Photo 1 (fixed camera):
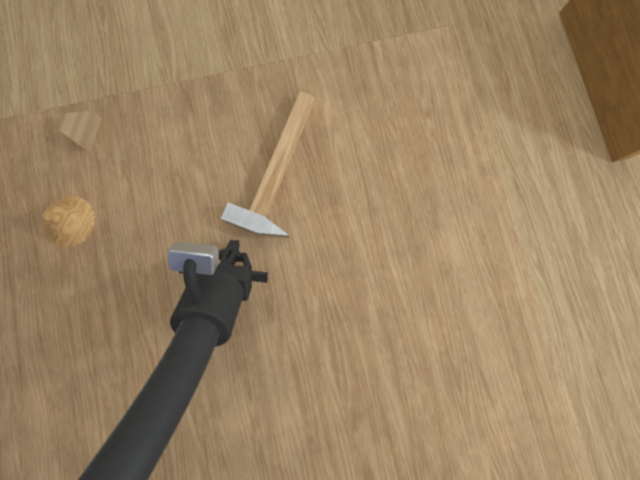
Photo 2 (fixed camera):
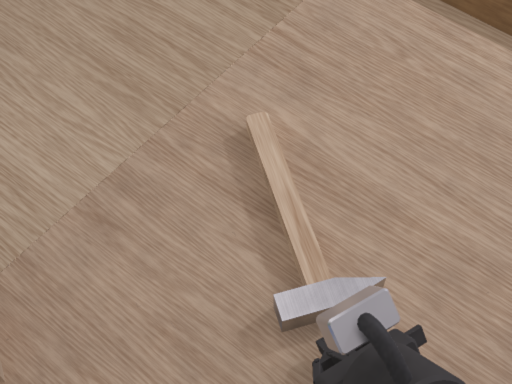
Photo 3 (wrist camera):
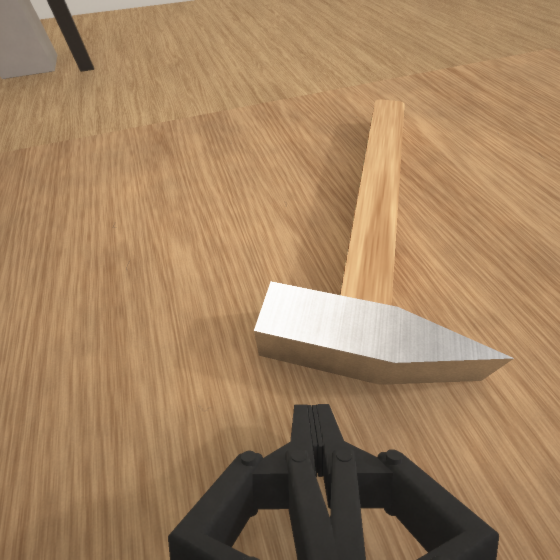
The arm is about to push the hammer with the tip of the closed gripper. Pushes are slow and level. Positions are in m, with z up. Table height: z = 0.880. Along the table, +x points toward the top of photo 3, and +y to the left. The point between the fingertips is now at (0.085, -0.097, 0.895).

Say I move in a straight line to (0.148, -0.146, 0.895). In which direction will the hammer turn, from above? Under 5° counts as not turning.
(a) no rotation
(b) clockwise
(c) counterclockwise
c

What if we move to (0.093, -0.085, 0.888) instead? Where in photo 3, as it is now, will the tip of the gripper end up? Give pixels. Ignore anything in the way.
(283, 403)

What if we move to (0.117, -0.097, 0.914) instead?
(310, 325)

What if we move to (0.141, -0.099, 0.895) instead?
(309, 301)
